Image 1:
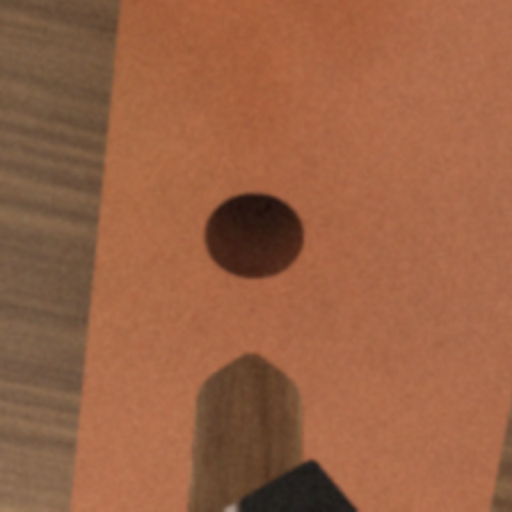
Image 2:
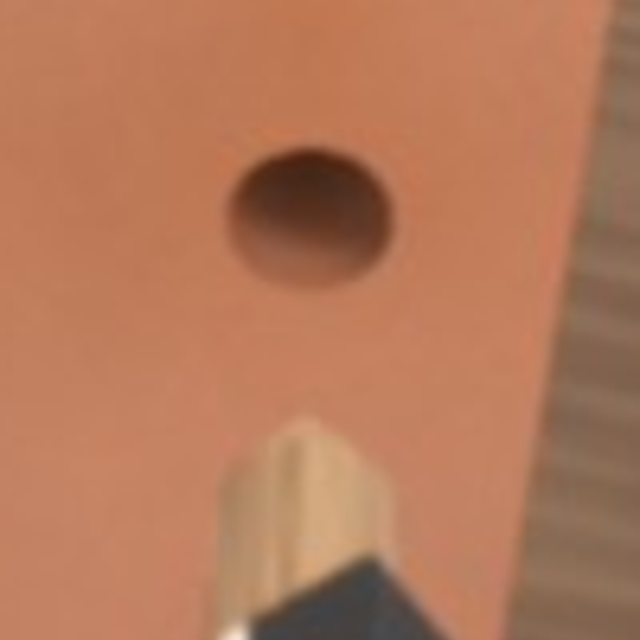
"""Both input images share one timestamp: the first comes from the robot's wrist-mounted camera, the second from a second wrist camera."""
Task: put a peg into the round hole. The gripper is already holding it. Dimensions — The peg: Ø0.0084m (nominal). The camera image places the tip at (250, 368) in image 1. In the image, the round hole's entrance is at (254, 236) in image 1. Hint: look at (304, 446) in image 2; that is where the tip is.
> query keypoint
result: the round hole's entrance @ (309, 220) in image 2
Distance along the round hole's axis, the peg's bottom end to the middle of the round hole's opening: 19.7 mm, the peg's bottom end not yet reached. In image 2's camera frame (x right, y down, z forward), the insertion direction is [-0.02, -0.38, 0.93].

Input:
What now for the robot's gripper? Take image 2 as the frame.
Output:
It's lined up and straight, so push it straight in.

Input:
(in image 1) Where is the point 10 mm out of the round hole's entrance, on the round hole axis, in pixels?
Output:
(252, 299)

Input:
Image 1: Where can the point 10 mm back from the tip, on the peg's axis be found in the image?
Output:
(247, 447)

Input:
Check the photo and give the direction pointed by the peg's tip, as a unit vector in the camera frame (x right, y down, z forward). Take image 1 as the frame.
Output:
[-0.02, -0.38, 0.93]

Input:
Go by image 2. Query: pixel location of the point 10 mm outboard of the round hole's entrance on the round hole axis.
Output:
(308, 329)

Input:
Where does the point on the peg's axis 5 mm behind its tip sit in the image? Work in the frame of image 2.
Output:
(303, 511)

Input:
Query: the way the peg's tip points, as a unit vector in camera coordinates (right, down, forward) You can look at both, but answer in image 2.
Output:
[-0.02, -0.38, 0.93]

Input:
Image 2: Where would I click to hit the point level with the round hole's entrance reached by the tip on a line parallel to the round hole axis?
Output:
(308, 219)

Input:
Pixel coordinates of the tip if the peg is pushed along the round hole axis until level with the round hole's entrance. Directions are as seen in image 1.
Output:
(255, 237)
